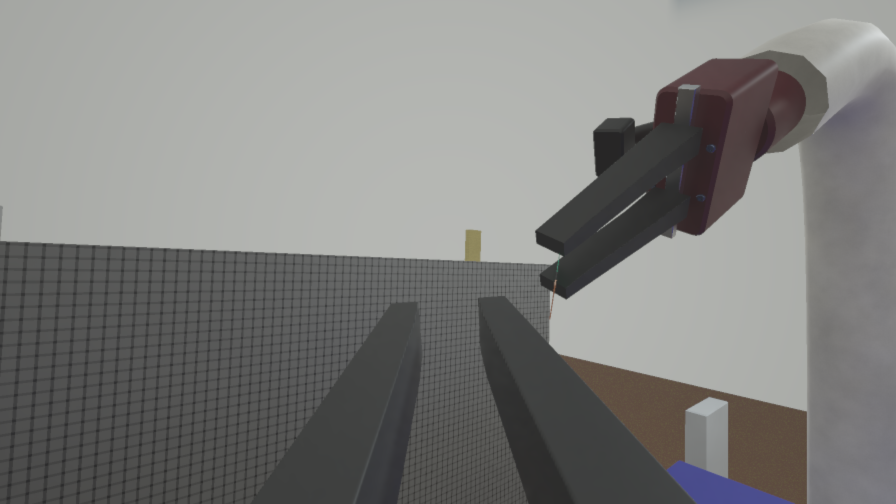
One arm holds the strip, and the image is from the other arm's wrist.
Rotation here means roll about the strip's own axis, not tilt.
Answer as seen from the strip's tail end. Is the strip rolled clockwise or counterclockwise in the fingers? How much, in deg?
9° counterclockwise
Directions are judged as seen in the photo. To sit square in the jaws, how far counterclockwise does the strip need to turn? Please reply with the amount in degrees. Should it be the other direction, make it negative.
9
